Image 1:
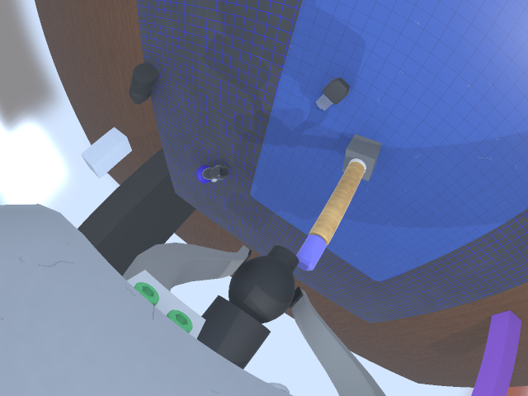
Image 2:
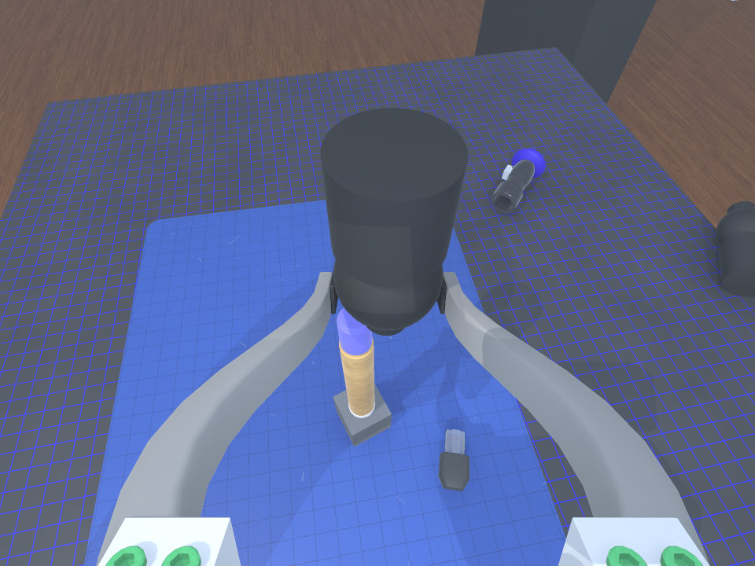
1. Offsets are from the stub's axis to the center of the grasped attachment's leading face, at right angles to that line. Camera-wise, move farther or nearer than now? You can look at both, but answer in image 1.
Farther
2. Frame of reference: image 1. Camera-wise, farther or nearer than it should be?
Nearer
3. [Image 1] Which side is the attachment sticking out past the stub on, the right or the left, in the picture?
left
